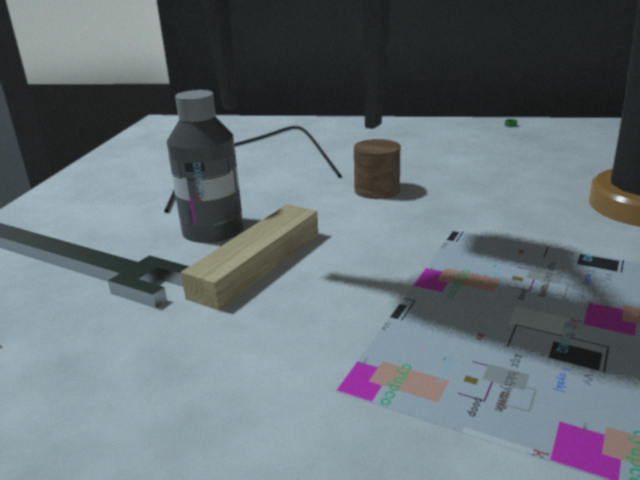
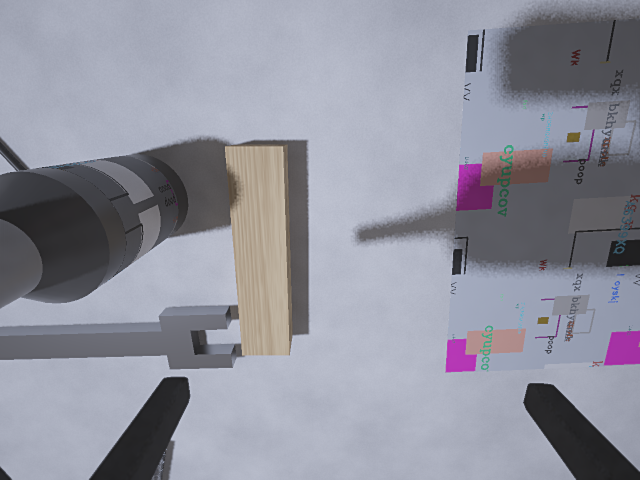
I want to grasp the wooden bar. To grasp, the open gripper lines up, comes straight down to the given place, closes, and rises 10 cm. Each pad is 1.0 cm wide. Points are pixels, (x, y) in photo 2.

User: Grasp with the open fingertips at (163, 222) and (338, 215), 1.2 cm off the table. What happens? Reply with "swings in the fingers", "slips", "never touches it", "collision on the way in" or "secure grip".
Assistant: collision on the way in
